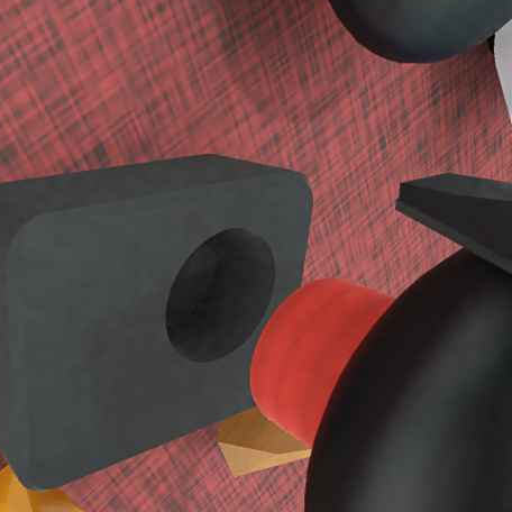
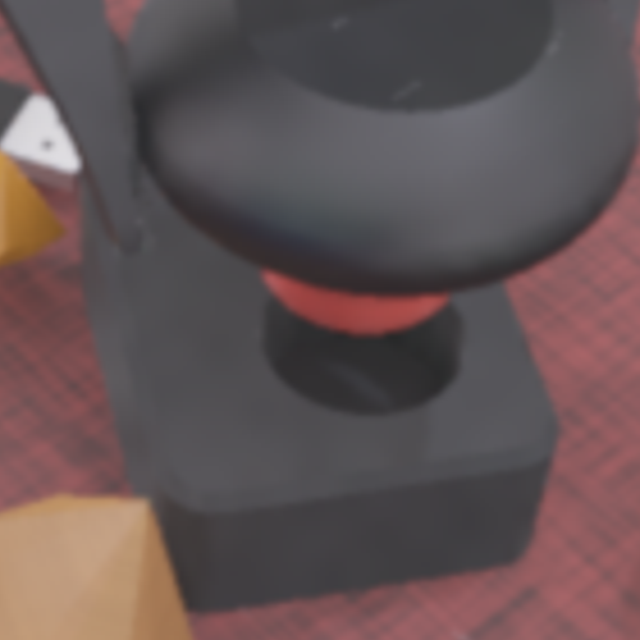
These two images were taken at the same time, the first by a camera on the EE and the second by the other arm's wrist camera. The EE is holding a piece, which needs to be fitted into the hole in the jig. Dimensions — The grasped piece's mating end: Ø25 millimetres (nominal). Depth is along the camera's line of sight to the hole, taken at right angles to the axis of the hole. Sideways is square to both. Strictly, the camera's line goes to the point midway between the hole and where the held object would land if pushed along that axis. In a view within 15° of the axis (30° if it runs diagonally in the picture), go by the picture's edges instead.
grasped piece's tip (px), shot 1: (305, 348)
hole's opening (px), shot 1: (223, 297)
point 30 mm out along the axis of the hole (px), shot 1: (388, 381)
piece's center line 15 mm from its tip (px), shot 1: (402, 399)
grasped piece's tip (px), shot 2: (359, 256)
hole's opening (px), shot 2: (363, 335)
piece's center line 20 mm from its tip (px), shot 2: (376, 131)
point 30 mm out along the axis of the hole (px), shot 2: (388, 160)
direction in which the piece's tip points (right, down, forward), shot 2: [-0.06, 0.60, 0.80]
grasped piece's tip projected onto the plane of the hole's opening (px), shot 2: (346, 347)
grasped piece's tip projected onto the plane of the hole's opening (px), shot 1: (228, 308)
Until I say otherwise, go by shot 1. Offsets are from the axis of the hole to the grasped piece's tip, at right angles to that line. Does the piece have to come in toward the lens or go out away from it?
in
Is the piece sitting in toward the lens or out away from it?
out
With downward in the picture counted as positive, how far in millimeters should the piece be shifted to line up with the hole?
-1 mm
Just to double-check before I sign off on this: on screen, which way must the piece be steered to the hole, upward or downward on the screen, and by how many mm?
Upward, 1 mm
